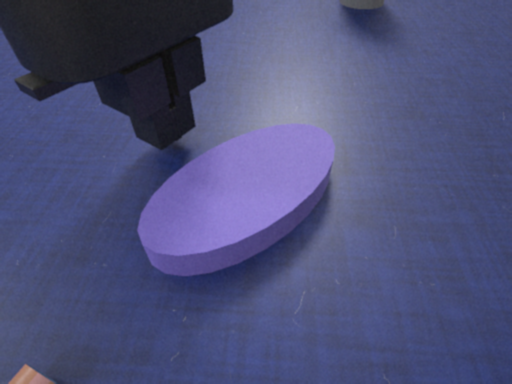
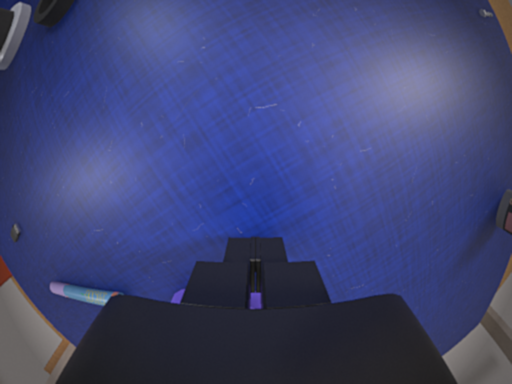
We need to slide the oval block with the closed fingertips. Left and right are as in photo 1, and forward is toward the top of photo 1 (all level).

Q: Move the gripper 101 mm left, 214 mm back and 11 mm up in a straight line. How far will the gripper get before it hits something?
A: All the way
